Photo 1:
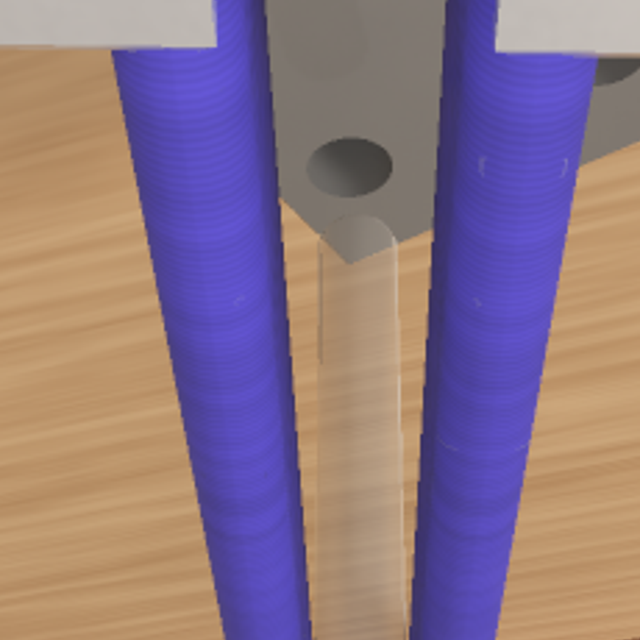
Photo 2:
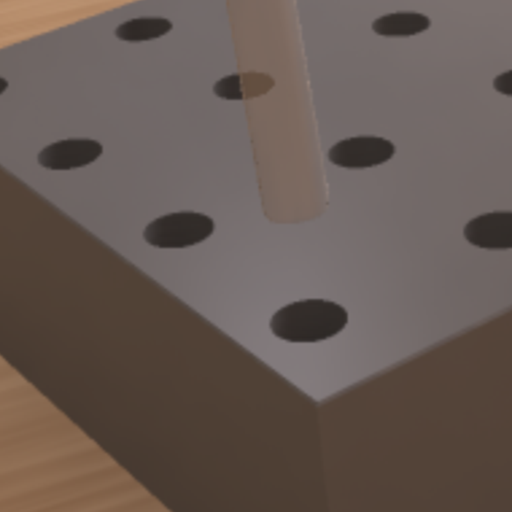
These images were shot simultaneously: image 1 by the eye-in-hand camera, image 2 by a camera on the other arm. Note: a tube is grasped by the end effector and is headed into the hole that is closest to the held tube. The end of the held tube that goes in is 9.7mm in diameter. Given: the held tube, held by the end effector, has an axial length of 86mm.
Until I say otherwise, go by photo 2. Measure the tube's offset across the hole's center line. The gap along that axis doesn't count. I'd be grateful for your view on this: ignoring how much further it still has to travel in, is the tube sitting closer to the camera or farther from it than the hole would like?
farther
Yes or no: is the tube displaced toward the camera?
No
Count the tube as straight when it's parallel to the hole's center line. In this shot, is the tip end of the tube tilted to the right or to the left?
It's tilted to the right.
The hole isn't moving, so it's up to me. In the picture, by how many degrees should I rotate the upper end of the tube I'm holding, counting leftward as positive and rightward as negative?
-3°
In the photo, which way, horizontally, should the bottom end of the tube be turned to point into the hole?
Left
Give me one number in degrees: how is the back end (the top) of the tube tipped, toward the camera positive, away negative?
-8°
